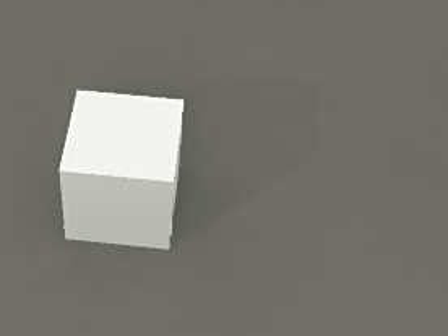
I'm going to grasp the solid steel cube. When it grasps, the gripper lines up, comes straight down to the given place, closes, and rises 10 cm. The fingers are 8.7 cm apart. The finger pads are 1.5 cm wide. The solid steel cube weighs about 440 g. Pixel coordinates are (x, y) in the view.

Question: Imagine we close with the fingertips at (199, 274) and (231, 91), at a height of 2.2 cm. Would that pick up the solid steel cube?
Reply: No
